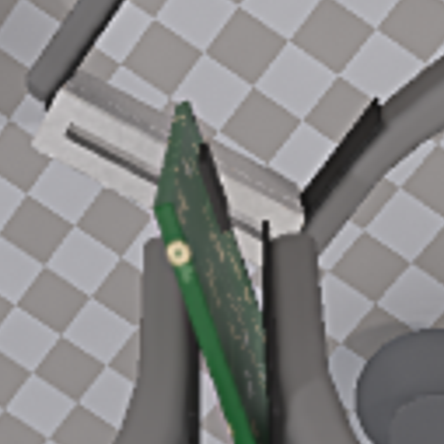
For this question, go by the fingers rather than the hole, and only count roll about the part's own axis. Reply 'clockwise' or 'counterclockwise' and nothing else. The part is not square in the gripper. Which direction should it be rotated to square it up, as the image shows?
clockwise
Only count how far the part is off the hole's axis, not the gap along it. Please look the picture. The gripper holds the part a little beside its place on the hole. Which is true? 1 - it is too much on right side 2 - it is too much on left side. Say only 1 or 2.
1
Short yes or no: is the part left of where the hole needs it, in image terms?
No
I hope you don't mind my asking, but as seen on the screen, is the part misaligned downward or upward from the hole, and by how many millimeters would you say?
Downward, 2.7 mm
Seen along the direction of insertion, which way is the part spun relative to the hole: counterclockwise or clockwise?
It's spun clockwise.
